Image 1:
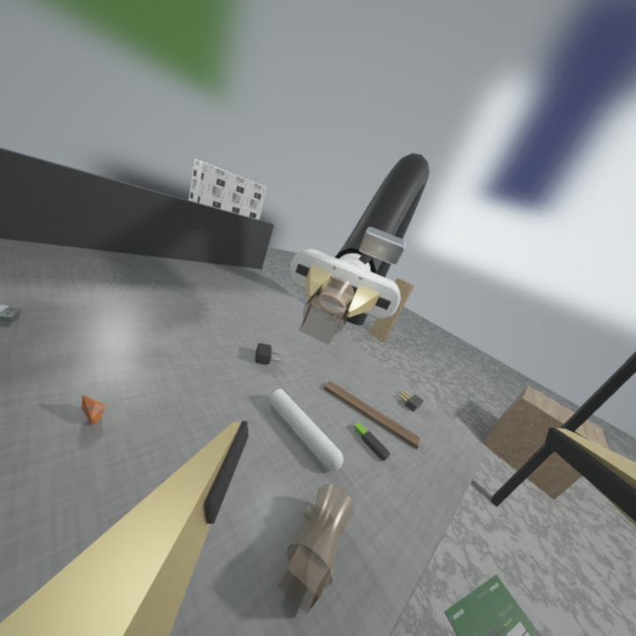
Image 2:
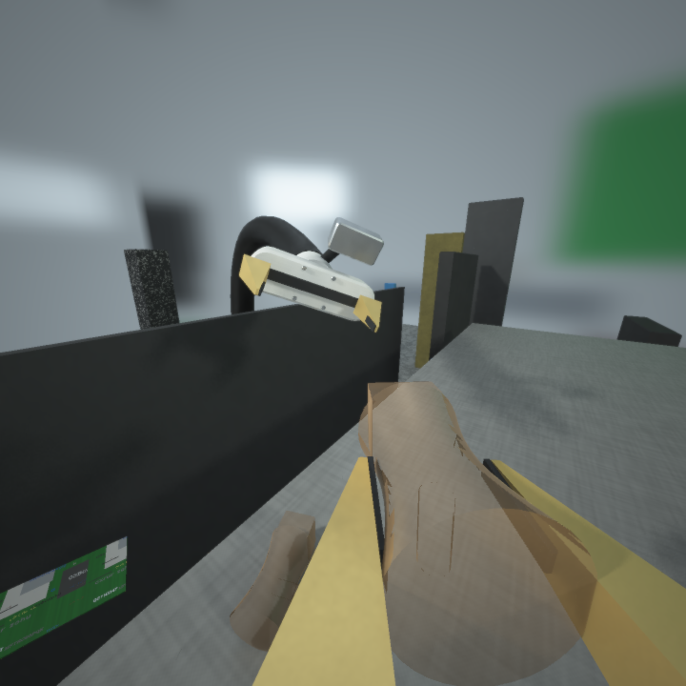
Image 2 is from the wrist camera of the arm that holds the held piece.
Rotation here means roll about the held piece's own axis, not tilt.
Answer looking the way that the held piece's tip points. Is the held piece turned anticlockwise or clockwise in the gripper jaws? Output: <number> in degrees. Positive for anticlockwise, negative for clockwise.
+2

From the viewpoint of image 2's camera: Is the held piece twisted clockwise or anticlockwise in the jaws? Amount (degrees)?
Anticlockwise, 2 degrees

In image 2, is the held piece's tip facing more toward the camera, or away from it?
Away

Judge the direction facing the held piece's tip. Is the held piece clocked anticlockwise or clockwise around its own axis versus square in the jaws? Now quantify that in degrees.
Clockwise, 2 degrees
